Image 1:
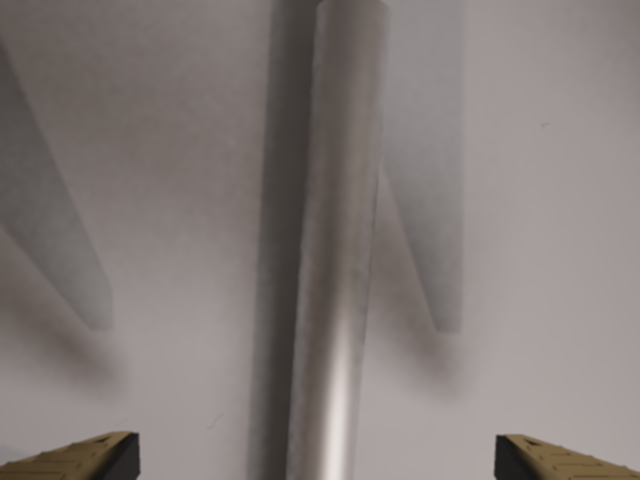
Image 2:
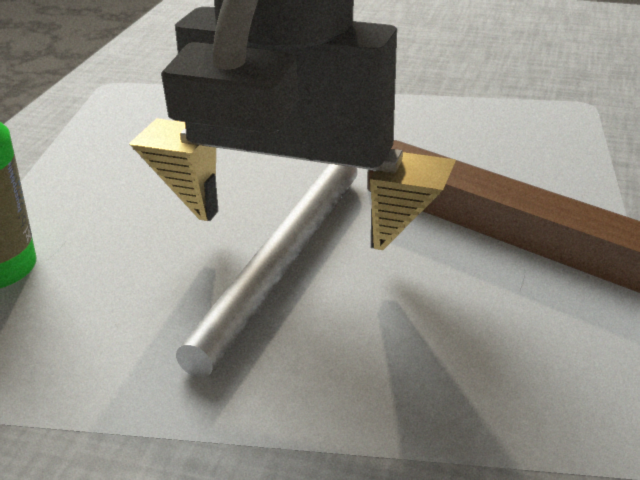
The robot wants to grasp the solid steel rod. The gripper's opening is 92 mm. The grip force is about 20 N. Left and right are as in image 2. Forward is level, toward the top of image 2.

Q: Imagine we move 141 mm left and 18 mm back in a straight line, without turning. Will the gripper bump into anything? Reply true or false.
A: true
